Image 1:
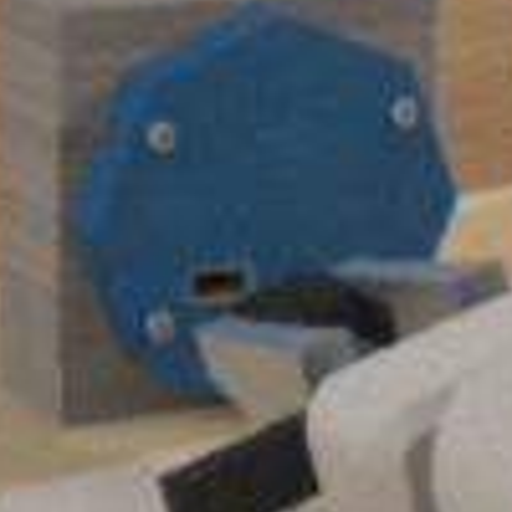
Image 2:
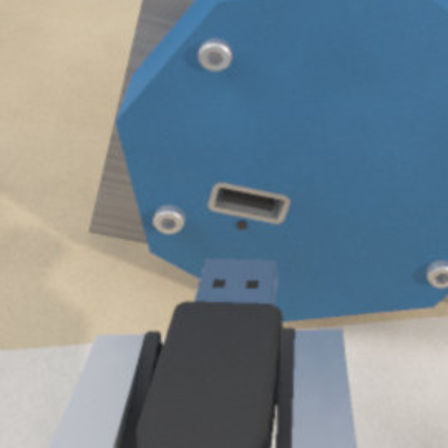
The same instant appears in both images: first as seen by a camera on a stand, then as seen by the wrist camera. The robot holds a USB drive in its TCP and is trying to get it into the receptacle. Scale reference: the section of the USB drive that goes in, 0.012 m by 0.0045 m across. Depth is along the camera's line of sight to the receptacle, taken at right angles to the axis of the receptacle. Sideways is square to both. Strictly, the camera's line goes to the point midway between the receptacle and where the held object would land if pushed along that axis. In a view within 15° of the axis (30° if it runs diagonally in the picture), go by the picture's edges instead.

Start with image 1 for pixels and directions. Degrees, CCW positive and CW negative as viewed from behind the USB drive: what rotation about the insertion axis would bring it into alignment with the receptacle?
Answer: -16°
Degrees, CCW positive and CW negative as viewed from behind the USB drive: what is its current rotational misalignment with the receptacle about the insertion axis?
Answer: 16°
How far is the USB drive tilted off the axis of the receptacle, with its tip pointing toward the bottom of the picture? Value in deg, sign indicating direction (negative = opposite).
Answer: 4
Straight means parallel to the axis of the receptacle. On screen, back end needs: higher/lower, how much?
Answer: Lower, 4°
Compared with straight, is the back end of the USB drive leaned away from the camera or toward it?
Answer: Toward the camera
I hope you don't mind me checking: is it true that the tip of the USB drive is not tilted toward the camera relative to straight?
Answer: Yes
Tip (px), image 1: [252, 301]
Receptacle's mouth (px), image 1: [220, 283]
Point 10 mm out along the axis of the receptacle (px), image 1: [243, 296]
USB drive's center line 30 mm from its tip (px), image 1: [310, 319]
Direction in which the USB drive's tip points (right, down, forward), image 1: [-0.39, -0.14, 0.91]
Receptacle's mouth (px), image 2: [249, 203]
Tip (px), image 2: [241, 270]
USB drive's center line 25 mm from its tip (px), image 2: [212, 407]
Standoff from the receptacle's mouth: 14.1 mm
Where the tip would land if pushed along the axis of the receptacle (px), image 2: [248, 203]
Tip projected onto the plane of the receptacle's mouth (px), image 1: [219, 283]
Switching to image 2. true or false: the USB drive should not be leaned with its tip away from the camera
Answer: true
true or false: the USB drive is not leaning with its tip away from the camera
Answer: false
